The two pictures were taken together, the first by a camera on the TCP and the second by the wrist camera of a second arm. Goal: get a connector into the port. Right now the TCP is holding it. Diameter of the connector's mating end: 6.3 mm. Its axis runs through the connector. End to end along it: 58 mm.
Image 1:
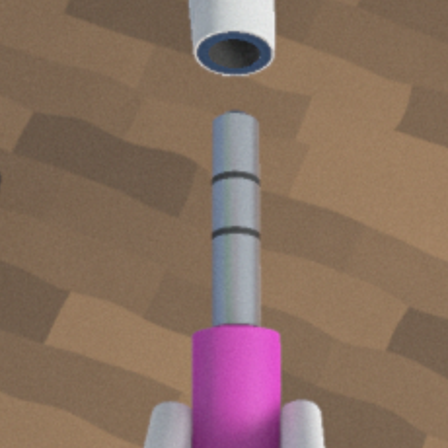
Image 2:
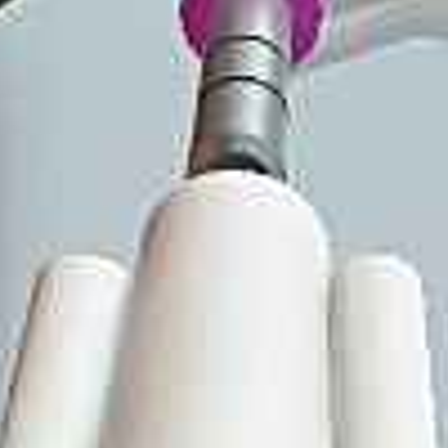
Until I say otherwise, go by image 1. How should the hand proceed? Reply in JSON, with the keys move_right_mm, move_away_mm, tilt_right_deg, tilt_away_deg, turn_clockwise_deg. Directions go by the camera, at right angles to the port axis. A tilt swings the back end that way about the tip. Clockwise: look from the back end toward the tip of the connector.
{"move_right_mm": -0.1, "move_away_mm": -0.3, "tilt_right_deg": 0, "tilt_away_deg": 0, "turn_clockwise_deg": 0}

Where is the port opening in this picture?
[234, 53]

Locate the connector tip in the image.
[235, 118]

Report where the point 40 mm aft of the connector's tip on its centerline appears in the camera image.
[236, 414]

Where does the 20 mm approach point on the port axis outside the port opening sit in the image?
[234, 191]

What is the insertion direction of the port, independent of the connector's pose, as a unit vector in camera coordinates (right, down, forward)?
[-0.01, -0.98, 0.20]

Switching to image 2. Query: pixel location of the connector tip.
[235, 183]

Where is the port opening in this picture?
[234, 256]

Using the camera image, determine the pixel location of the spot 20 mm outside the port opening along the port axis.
[245, 117]

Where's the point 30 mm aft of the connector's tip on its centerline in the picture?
[250, 14]

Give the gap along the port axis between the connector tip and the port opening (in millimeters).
9.4 mm

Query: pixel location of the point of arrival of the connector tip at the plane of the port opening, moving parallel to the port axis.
[229, 254]

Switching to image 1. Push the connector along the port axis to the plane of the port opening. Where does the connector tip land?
[235, 55]
